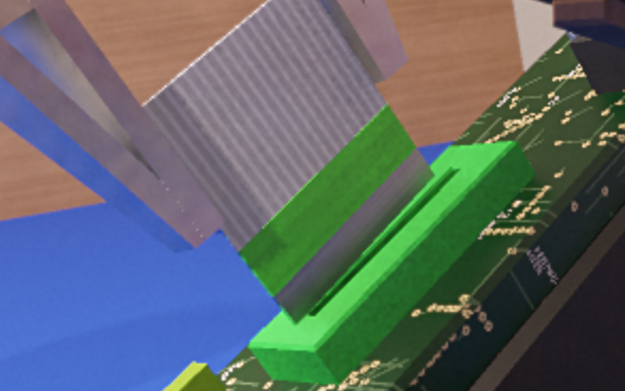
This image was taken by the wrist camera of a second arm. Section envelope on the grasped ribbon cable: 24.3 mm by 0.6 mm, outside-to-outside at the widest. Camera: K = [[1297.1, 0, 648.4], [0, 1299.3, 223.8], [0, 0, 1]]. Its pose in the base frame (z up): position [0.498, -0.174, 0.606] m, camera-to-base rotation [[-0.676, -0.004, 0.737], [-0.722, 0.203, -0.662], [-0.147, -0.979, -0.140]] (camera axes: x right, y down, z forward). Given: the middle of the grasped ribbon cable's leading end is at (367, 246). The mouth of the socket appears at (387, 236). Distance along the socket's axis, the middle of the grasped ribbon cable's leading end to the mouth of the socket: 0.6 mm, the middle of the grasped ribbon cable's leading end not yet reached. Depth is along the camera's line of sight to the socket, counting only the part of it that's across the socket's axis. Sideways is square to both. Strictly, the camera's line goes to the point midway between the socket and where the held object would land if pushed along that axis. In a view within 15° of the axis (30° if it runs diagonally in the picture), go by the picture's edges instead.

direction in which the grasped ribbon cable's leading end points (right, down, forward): [0.43, 0.76, 0.48]
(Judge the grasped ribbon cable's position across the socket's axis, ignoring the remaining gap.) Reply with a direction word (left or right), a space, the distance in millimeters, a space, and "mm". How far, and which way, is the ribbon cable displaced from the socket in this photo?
left 2.4 mm
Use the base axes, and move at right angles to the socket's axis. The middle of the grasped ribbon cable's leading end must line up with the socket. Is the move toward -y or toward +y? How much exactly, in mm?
-y, 2.3 mm
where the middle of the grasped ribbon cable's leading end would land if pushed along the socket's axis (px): (370, 251)
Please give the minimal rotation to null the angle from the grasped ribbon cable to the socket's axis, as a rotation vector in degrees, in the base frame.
[2, 0, 0]
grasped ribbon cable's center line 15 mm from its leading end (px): (288, 135)
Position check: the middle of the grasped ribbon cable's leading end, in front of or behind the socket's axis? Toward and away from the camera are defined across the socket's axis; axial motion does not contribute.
in front
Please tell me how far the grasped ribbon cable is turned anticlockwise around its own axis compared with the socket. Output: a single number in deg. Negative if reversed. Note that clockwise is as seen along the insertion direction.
0
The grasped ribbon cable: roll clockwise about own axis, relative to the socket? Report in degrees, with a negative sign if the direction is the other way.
0
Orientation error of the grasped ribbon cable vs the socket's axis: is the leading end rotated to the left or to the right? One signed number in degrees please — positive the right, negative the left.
2
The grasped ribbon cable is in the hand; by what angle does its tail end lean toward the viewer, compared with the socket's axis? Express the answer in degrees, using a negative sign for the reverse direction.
1
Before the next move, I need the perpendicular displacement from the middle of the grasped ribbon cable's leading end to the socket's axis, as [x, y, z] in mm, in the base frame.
[-0.1, -2.3, 1.1]
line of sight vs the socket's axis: 68 degrees
